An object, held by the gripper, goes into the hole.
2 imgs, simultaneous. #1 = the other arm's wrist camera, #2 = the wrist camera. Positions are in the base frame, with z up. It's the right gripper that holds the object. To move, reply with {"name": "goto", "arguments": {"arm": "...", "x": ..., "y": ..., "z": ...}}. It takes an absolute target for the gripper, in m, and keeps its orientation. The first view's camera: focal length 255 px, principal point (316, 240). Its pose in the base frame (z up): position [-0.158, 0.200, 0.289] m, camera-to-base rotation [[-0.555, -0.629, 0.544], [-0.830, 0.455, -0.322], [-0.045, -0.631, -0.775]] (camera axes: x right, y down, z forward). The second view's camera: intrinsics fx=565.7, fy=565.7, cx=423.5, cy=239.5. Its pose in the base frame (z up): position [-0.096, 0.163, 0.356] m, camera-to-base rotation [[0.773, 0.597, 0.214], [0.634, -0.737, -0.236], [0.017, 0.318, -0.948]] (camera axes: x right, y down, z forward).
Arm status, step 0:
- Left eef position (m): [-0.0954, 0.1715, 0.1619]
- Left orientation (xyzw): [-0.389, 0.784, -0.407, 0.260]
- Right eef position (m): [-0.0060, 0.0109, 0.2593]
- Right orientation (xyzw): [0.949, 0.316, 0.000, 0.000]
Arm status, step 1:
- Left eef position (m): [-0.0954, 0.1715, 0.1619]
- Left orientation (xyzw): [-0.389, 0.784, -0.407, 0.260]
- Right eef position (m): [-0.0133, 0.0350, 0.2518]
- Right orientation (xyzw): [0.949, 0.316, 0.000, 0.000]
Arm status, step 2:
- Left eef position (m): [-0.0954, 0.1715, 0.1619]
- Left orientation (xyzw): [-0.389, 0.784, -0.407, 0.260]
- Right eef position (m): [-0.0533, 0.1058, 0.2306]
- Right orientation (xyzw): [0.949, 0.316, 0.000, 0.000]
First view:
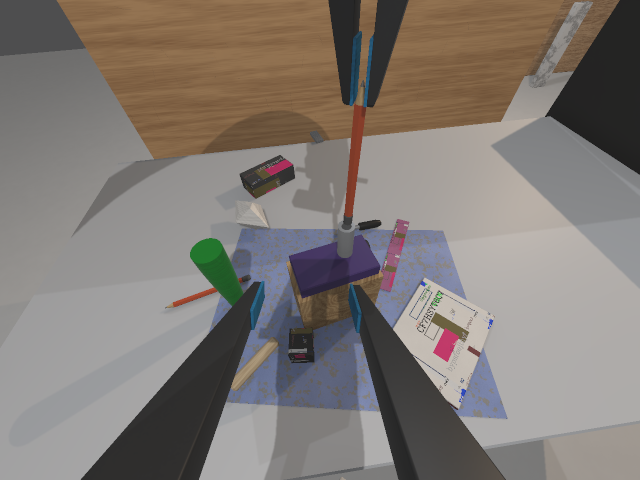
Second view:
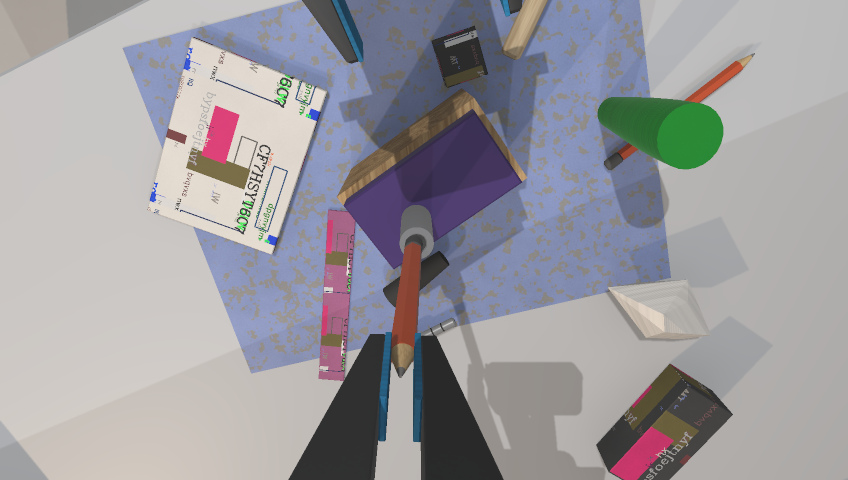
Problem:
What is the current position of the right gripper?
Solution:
[-0.0533, 0.1058, 0.2306]
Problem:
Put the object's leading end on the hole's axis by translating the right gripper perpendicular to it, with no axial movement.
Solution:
{"name": "goto", "arguments": {"arm": "right", "x": -0.0507, "y": 0.1044, "z": 0.2306}}
